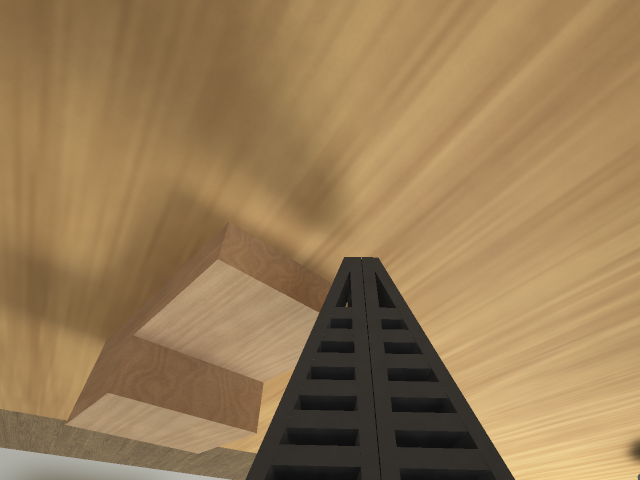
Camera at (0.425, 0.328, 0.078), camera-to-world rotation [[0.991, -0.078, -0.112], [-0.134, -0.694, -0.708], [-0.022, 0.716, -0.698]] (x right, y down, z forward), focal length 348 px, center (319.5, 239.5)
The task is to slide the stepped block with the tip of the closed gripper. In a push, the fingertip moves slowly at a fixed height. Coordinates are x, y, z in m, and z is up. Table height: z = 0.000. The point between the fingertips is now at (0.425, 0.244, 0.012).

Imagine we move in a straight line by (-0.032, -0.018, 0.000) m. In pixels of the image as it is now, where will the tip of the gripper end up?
(269, 311)

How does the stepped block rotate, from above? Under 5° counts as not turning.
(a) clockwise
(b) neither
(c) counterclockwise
b

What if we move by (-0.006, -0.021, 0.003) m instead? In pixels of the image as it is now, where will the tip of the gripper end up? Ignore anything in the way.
(345, 320)
